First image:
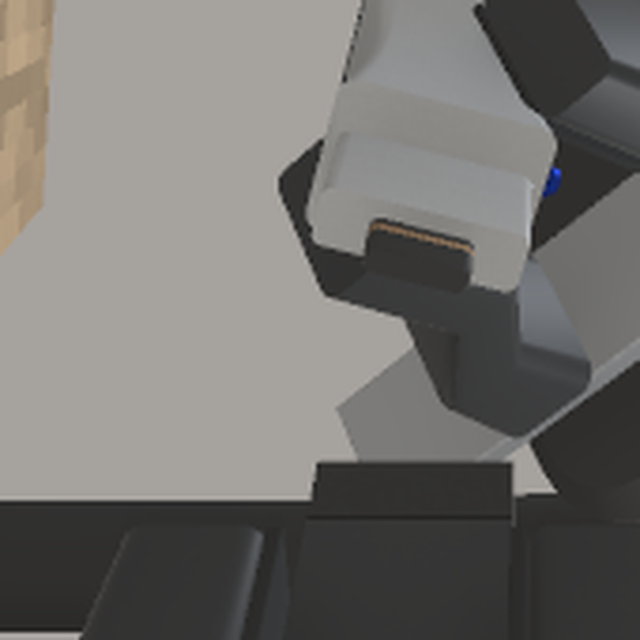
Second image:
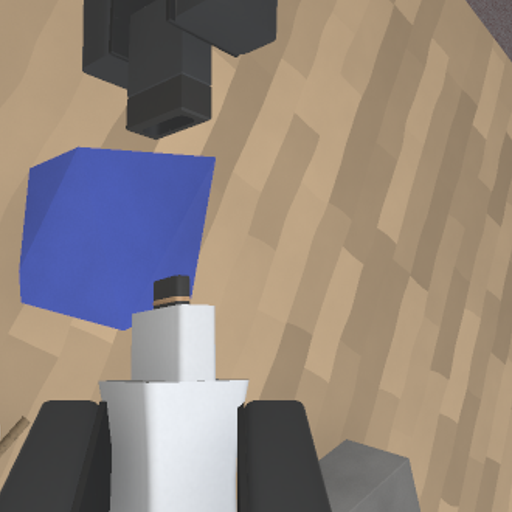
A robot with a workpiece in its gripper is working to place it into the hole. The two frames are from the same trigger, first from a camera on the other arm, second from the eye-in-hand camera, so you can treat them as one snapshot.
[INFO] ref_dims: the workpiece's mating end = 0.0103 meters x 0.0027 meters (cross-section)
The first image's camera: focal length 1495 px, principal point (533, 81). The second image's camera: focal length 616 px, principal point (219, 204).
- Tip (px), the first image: (416, 271)
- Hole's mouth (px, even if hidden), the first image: (417, 495)
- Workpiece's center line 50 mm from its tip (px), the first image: (450, 47)
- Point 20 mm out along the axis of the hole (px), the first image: (433, 342)
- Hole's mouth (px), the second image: (167, 126)
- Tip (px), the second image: (171, 278)
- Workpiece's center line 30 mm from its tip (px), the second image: (170, 464)
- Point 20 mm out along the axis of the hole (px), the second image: (165, 235)
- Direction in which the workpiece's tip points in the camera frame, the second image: [-0.02, -0.97, 0.25]
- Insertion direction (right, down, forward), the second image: [0.00, -0.97, 0.25]
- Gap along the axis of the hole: 26.9 mm
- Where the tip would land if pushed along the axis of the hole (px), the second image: (173, 133)
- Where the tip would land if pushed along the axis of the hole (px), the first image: (391, 463)

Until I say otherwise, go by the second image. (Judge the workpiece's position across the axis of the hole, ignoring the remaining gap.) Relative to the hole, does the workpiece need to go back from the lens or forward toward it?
Forward toward the lens, 3.5 mm.

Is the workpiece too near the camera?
No

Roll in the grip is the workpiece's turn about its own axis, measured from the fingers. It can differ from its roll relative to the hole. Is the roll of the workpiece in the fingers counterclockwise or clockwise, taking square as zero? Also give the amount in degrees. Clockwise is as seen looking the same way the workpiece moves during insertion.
Clockwise, 31.1°

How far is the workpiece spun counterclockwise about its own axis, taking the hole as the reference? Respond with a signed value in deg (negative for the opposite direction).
16.2

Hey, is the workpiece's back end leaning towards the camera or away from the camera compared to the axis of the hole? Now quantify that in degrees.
Towards, 0.3°

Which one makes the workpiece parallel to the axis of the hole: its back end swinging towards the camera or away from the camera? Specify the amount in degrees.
Away, 0.3°

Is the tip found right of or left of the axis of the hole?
Right

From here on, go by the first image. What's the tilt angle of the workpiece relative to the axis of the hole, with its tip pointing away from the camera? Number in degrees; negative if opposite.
0.5
